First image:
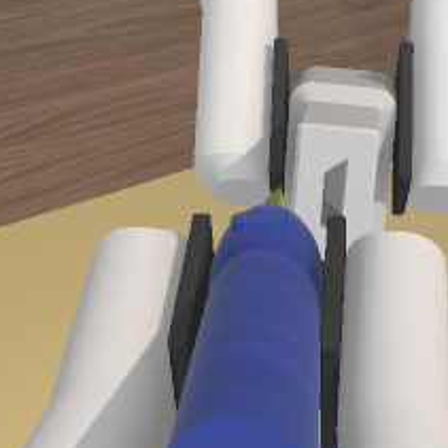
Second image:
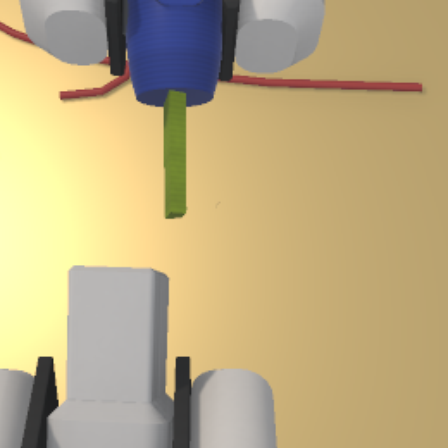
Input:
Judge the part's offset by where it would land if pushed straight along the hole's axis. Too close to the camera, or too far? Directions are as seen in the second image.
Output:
Too far.
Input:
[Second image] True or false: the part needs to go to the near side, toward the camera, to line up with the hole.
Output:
True
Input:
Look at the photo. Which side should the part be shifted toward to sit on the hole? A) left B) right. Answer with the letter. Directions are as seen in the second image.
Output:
A
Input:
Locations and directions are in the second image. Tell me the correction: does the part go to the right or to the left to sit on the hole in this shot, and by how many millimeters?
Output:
To the left, 4.5 millimeters
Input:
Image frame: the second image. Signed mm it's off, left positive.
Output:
-4.5 mm
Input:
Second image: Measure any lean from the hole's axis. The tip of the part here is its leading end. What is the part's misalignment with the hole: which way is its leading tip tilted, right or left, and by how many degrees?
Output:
Right, 2 degrees
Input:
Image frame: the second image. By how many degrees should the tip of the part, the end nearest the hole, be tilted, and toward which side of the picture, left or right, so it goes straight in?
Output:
2° to the left
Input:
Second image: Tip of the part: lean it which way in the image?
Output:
Left
